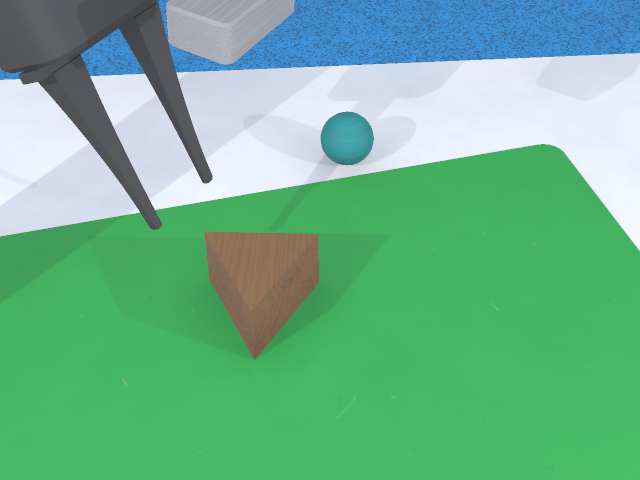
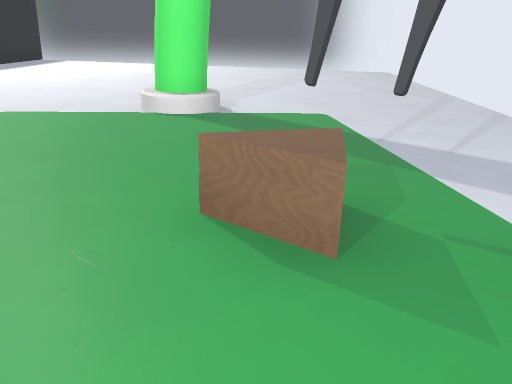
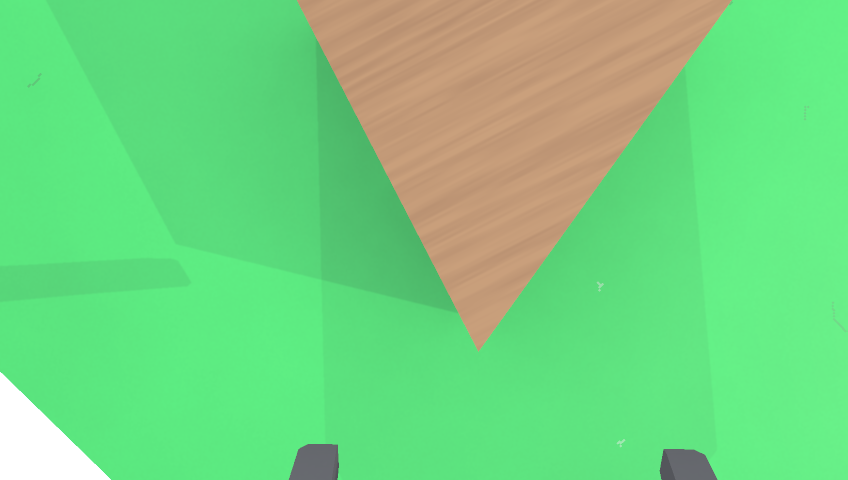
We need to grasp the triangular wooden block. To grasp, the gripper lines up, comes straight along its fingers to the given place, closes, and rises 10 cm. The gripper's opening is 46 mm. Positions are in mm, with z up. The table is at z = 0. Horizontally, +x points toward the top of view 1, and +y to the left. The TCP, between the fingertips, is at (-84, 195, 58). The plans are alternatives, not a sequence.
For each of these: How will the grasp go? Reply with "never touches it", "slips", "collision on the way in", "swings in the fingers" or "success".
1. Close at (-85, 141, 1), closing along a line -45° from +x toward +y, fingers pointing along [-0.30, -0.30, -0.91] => collision on the way in
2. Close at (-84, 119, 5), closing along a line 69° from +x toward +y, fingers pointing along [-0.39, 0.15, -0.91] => never touches it
